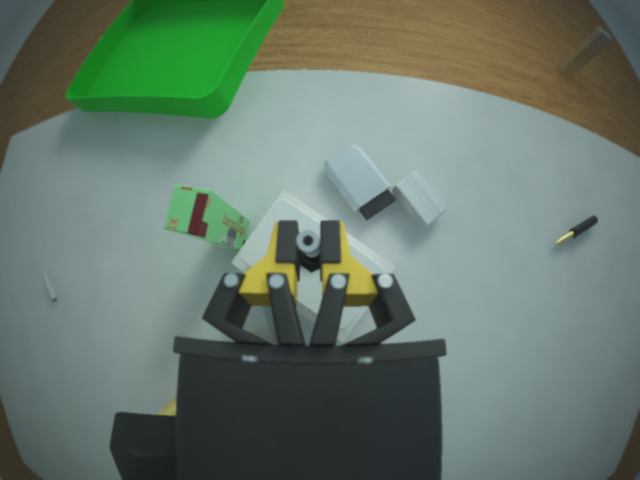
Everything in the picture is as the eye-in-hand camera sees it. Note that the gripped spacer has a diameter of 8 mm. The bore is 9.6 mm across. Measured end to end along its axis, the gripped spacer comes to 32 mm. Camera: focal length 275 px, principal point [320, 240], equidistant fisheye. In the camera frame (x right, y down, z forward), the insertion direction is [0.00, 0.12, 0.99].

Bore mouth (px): [312, 254]
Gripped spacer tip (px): [311, 248]
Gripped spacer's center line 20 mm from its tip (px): [309, 244]
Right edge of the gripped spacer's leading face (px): [320, 248]
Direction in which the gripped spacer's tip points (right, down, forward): [0.01, 0.11, 0.99]
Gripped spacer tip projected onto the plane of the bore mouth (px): [312, 251]
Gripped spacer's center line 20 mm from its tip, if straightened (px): [310, 243]
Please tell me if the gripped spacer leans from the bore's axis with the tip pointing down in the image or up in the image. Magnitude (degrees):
0 degrees
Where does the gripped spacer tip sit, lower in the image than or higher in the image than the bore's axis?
Higher
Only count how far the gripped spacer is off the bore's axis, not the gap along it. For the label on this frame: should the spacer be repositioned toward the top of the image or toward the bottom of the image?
Bottom
